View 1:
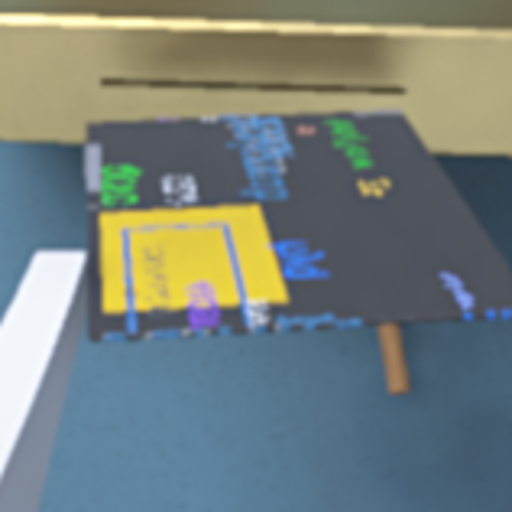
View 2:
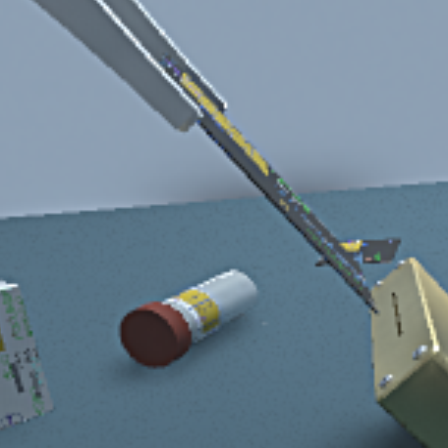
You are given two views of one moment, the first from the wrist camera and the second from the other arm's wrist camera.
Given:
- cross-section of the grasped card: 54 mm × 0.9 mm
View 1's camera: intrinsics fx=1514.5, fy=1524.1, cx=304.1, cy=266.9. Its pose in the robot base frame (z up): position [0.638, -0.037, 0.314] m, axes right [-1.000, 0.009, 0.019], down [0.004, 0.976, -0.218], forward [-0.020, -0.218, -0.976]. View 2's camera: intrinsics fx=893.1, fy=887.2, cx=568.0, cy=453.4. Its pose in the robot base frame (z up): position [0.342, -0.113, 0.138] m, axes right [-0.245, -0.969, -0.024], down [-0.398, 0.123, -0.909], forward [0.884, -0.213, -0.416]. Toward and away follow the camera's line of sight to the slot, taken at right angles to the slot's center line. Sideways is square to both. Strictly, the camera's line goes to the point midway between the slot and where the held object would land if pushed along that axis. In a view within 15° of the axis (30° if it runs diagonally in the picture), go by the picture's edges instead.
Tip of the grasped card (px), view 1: [245, 117]
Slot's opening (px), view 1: [253, 86]
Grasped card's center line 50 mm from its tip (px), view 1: [280, 220]
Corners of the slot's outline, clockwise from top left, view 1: [105, 78], [400, 87], [400, 94], [105, 85]
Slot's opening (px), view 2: [396, 312]
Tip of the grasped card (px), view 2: [367, 287]
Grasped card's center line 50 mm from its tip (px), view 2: [255, 166]
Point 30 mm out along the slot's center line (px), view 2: [331, 244]
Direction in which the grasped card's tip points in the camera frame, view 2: [0.54, 0.62, 0.56]
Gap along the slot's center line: 12.4 mm
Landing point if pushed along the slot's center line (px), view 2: [393, 314]
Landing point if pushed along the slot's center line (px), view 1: [248, 94]
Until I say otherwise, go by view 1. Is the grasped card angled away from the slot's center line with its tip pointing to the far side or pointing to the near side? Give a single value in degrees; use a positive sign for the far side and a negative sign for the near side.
3.0
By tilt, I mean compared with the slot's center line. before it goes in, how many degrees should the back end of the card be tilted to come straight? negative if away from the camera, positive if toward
-3.0°
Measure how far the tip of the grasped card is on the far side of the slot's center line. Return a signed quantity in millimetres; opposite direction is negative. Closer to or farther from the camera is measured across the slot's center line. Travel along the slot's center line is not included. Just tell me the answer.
1.6
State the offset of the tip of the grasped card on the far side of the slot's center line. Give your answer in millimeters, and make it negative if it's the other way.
1.6
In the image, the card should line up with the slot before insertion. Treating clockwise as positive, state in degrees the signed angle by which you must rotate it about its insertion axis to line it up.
+1.8°
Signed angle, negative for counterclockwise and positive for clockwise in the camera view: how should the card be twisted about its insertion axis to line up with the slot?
1.8°
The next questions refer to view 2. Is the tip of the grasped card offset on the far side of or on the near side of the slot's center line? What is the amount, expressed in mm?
Far side, 1.1 mm
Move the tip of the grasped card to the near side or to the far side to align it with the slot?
Near side
